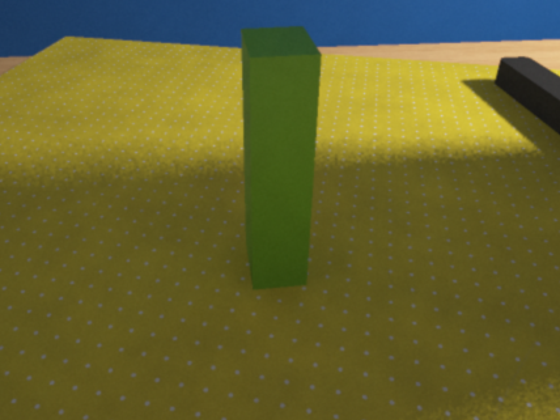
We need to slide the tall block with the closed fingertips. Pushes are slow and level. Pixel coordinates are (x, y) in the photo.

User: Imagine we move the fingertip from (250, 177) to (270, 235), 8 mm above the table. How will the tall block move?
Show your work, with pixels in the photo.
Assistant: In the photo, it goes mostly down.
The center of mass is at (276, 166). Projected to the push's height, it's at (274, 247).
The push's line passes through the center of mass.
Pushing down, through the center of mass, slides it with almost no turn.
Answer: It slides along with almost no turn.
